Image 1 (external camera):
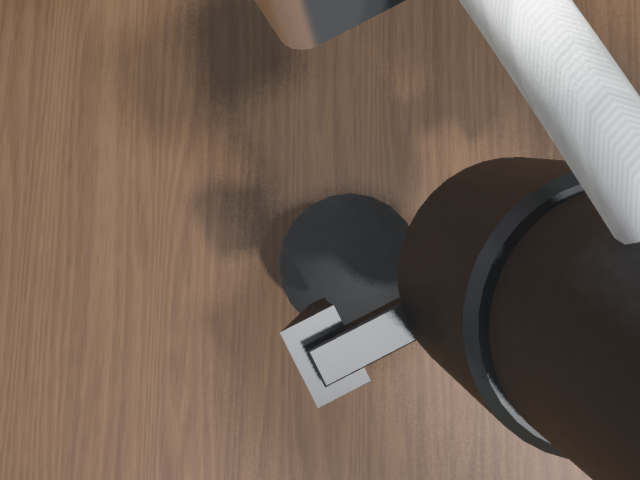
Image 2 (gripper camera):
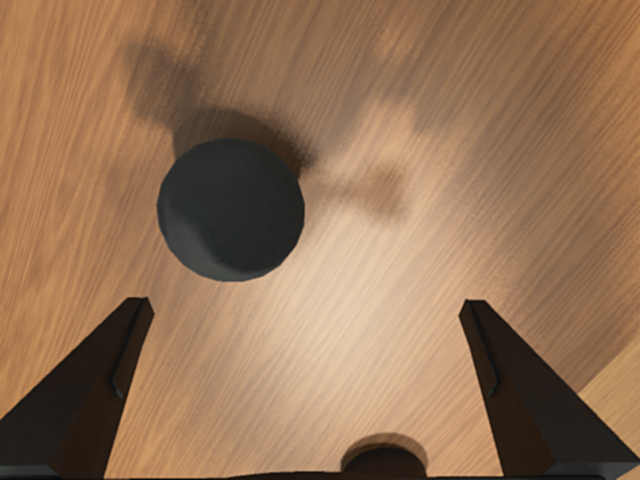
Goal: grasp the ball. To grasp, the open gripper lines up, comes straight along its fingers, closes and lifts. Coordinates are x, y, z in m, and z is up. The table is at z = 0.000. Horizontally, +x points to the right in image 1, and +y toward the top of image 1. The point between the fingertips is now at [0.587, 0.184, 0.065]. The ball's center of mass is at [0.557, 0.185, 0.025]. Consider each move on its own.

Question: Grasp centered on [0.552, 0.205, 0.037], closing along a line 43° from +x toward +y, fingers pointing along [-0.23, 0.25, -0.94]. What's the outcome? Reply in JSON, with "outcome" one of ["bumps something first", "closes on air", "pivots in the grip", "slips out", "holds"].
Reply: {"outcome": "slips out"}

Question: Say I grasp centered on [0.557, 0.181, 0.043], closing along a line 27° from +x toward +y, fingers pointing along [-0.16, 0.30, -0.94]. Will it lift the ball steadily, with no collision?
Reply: No
